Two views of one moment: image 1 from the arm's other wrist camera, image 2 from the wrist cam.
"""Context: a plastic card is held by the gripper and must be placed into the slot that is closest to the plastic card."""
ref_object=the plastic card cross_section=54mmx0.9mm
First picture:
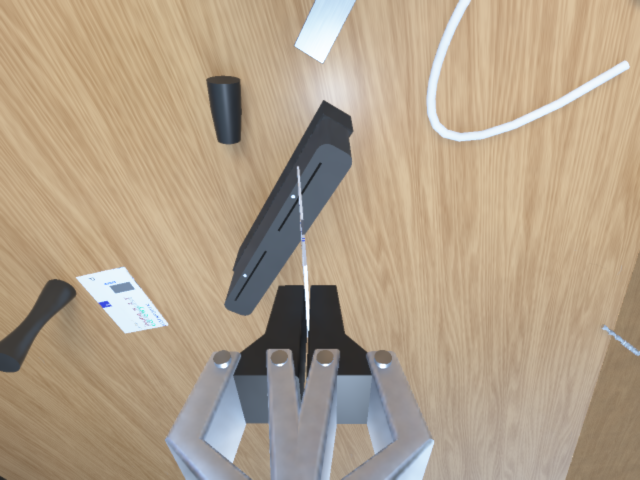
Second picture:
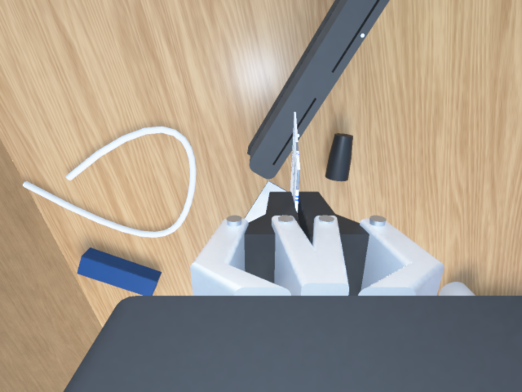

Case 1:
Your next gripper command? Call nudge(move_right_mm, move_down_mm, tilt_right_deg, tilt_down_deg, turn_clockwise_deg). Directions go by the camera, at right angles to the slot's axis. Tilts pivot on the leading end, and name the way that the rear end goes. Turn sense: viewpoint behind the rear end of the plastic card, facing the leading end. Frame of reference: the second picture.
nudge(3.6, -8.4, 5, -6, 31)
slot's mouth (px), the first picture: (298, 198)
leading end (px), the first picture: (300, 216)
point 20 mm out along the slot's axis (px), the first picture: (296, 216)
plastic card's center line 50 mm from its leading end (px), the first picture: (304, 271)
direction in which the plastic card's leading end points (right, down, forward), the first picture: [-0.07, -0.50, 0.86]
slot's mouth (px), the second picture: (293, 132)
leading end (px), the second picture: (292, 155)
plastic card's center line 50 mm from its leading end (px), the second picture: (293, 192)
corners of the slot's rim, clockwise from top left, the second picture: (314, 98), (316, 99), (274, 164), (272, 163)
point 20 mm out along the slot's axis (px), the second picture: (296, 138)
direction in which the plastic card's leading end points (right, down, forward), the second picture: [0.09, -0.46, 0.88]
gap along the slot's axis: 32.4 mm
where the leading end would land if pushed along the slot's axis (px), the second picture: (288, 144)
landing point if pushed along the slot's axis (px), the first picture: (303, 186)
